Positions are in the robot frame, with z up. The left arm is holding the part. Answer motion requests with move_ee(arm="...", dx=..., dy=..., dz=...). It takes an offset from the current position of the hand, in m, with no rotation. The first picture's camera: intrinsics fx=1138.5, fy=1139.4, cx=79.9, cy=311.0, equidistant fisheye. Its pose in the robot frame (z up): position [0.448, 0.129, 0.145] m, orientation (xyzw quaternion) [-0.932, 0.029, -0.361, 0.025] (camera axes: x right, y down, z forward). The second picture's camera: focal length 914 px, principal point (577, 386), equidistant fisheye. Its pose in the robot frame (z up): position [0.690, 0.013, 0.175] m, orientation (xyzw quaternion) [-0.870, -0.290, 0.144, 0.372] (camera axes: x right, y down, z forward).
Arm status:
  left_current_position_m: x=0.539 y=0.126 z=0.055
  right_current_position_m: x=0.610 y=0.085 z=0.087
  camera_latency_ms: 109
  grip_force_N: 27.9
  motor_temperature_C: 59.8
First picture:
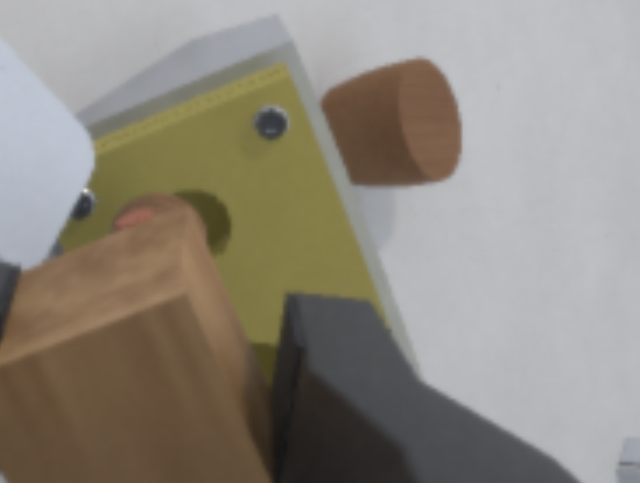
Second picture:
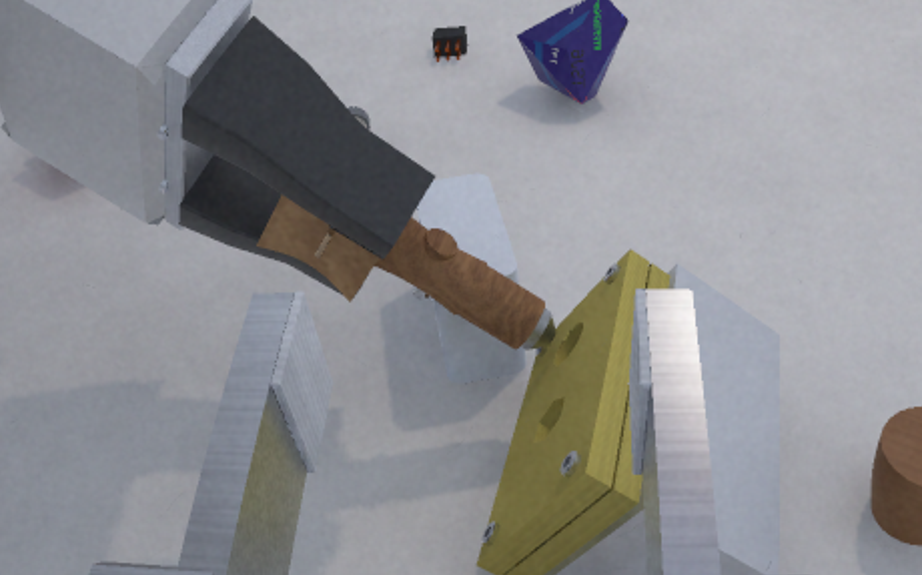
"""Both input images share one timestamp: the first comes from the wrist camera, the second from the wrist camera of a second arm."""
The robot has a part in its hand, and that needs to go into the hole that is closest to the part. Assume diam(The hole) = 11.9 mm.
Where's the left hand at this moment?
x=0.539 y=0.126 z=0.055

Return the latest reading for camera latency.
109 ms
